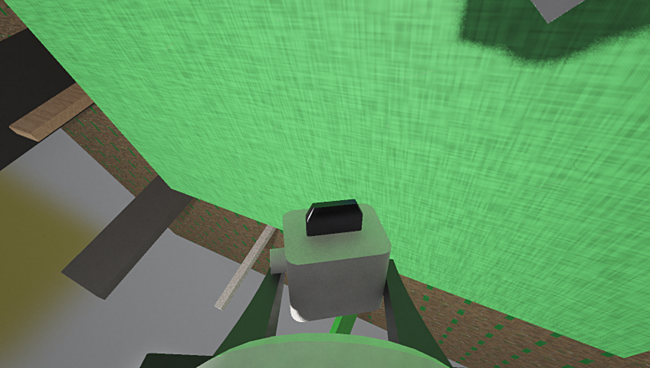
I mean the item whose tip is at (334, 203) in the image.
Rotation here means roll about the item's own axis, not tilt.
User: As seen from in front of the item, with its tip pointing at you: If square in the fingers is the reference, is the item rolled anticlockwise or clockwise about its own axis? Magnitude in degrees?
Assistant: 12° anticlockwise
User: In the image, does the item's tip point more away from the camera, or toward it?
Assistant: toward
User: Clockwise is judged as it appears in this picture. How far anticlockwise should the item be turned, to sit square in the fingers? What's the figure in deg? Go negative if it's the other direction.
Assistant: -12
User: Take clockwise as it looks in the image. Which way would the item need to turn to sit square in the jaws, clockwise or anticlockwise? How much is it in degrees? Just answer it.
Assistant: 12° clockwise
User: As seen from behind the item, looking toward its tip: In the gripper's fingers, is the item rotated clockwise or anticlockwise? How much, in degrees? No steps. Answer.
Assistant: 12° clockwise
